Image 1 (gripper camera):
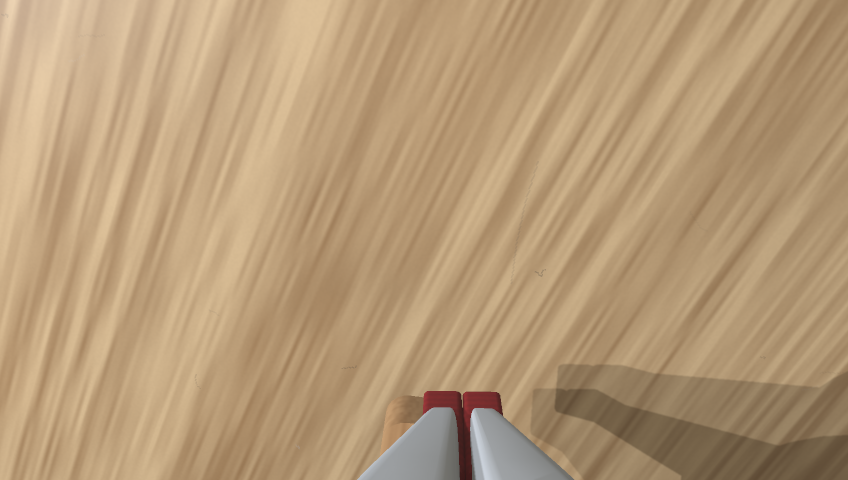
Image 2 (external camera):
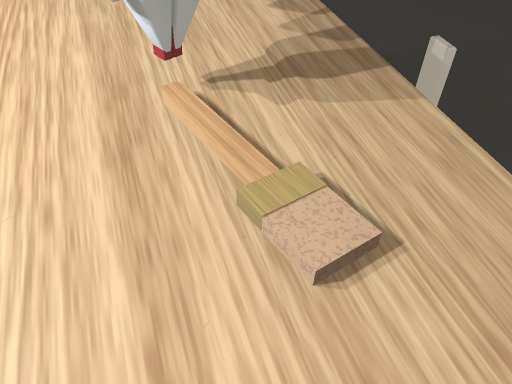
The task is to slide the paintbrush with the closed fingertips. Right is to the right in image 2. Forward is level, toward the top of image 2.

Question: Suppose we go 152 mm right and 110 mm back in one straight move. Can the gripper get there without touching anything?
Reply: Yes.
